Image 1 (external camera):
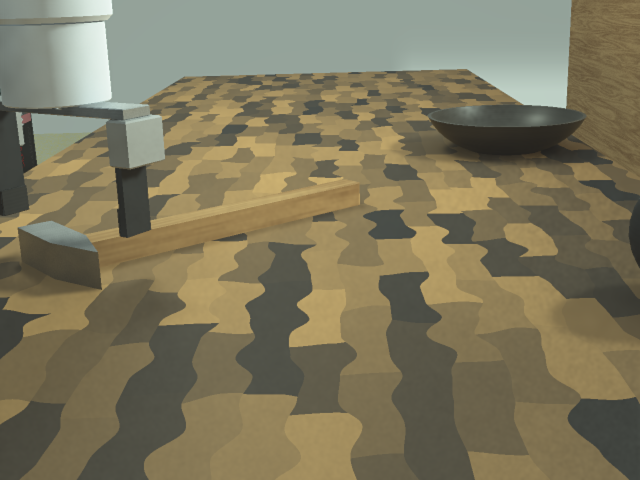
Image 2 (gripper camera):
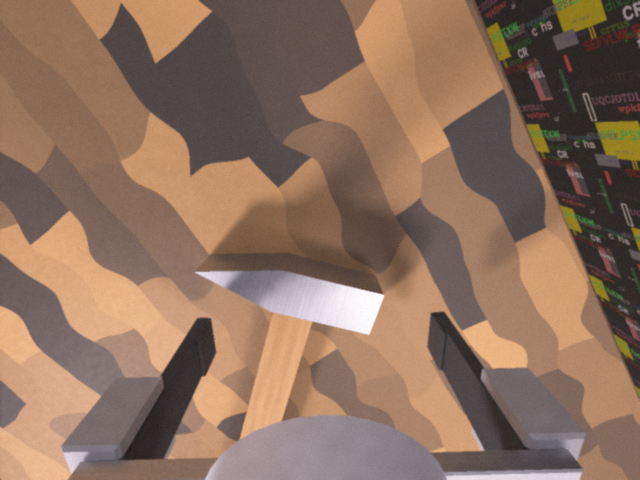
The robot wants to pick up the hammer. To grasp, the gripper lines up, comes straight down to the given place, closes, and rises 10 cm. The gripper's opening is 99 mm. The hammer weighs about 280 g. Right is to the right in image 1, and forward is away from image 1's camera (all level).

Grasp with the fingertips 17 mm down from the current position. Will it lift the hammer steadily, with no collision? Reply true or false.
true
